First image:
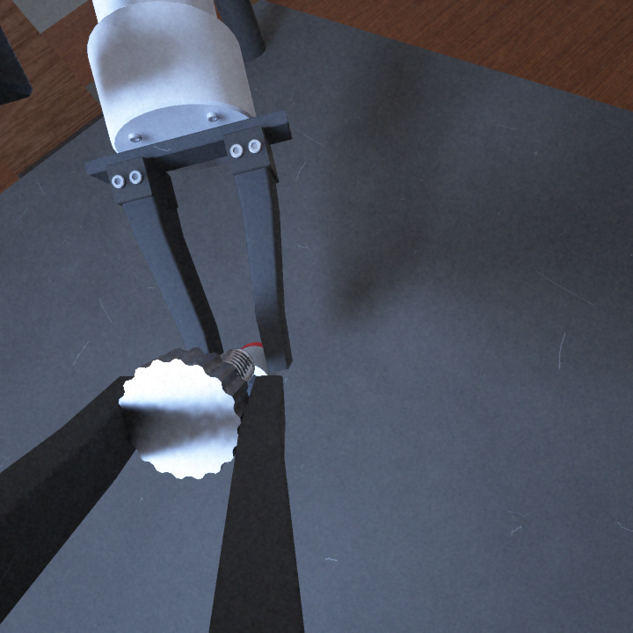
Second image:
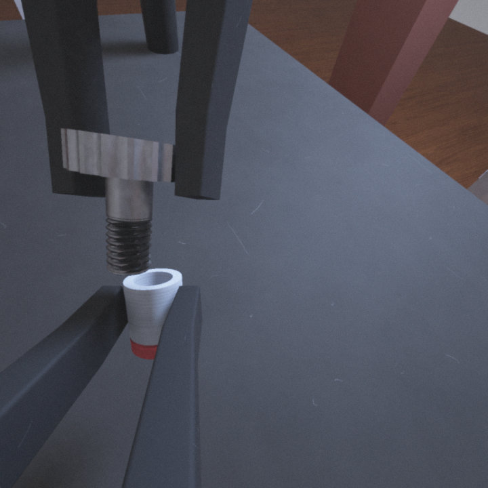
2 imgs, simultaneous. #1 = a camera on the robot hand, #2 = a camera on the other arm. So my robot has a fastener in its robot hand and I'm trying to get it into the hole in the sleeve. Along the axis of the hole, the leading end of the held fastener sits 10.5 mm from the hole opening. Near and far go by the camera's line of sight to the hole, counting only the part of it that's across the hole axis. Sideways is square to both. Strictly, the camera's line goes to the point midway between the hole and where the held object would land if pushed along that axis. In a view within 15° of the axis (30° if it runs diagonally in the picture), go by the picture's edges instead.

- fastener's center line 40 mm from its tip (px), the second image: (130, 160)
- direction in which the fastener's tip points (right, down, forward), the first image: [0.15, -0.21, 0.97]
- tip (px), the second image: (129, 267)
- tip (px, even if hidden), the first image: (237, 365)
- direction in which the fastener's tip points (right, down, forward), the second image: [-0.14, 0.95, 0.29]
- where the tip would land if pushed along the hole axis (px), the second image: (132, 292)
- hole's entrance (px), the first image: (245, 388)
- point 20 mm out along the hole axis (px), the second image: (149, 234)
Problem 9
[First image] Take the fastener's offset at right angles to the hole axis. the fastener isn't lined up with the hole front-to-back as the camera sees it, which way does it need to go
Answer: back, away from the camera
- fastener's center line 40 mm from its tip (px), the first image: (189, 410)
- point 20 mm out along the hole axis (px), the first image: (234, 409)
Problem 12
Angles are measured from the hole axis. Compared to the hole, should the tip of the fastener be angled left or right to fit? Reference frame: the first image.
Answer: Left.
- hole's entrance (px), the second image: (153, 278)
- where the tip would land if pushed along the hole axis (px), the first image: (243, 357)
